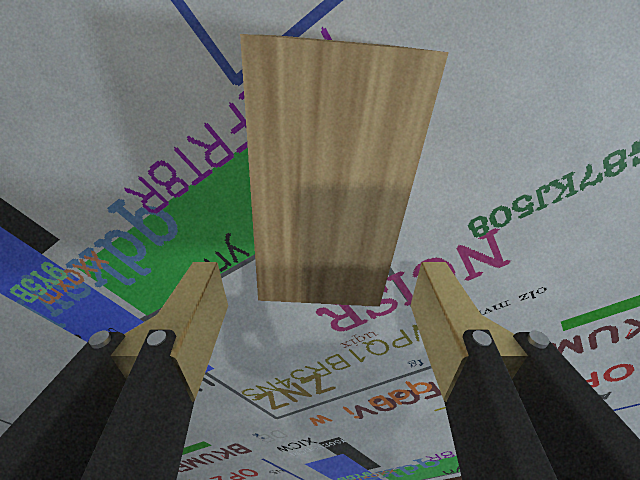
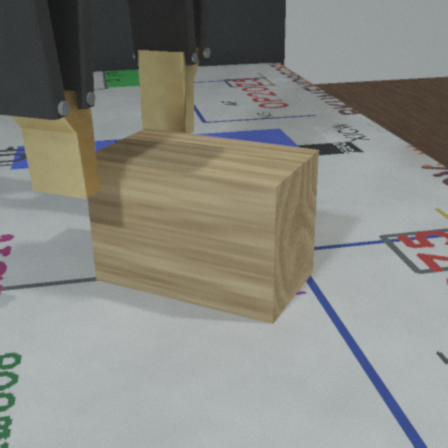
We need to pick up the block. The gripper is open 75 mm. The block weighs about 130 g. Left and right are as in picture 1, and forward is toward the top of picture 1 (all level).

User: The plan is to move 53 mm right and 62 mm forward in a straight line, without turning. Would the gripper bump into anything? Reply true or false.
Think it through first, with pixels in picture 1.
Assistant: Path of the gripper's tip: (319, 285) to (515, 117)
Height above the table: 49 mm to 49 mm
After 24 mm, a finger hits the block at (257, 284).
Answer: true
